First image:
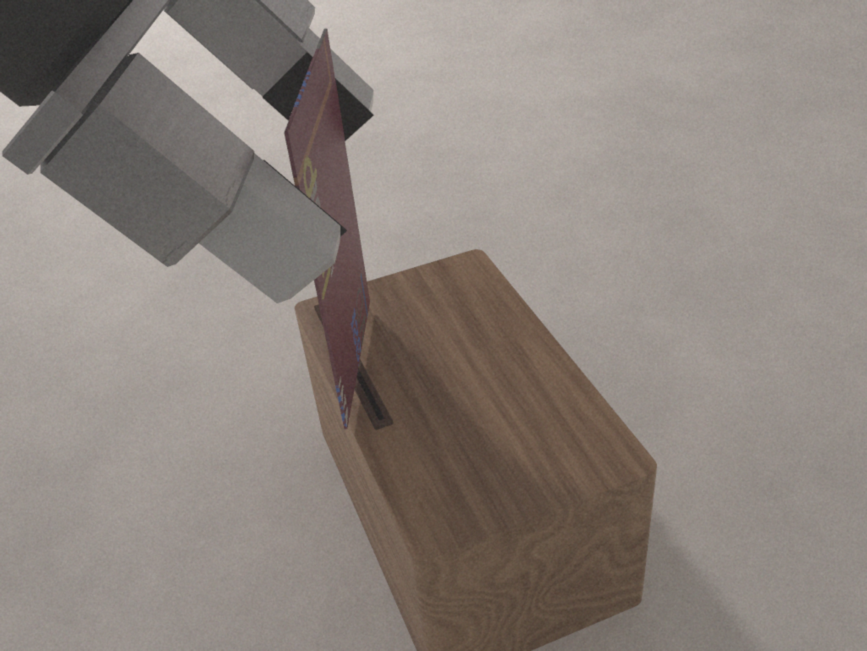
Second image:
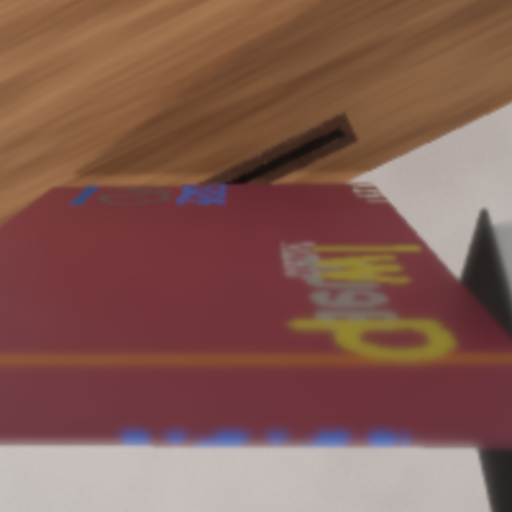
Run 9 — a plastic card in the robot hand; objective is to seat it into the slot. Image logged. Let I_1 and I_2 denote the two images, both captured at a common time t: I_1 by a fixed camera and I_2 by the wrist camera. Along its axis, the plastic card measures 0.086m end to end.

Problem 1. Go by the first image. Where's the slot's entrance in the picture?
(350, 358)
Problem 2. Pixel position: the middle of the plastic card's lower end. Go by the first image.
(358, 360)
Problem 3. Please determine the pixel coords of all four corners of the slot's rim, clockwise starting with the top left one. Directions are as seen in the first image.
(321, 307), (326, 306), (383, 416), (377, 418)
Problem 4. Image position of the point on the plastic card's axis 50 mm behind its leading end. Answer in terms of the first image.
(331, 211)
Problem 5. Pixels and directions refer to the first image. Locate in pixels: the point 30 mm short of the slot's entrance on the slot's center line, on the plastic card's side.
(334, 274)
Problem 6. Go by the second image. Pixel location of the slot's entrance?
(197, 202)
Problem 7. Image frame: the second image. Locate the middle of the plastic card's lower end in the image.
(211, 186)
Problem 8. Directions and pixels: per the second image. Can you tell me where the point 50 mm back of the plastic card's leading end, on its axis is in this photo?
(190, 272)
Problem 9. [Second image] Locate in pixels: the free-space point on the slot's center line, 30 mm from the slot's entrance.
(183, 247)
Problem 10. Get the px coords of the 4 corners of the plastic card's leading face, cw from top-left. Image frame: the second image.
(61, 186), (363, 182), (363, 187), (61, 191)
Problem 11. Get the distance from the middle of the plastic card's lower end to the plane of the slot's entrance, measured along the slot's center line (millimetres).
1.1 mm
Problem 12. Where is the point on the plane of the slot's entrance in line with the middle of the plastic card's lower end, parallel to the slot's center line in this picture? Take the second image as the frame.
(211, 185)
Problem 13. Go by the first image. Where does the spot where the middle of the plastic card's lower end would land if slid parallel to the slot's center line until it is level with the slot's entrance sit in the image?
(358, 363)
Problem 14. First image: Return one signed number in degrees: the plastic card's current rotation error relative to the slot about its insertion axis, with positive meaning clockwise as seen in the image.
25
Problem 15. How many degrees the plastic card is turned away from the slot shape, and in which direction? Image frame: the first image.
25° clockwise
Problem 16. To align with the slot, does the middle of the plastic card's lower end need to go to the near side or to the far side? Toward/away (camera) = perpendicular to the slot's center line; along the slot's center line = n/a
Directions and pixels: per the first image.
Far side
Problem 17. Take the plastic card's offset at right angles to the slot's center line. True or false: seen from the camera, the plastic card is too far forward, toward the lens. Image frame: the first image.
True
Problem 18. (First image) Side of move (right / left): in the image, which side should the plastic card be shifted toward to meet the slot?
Left
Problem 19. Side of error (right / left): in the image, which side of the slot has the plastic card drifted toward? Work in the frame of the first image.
Right
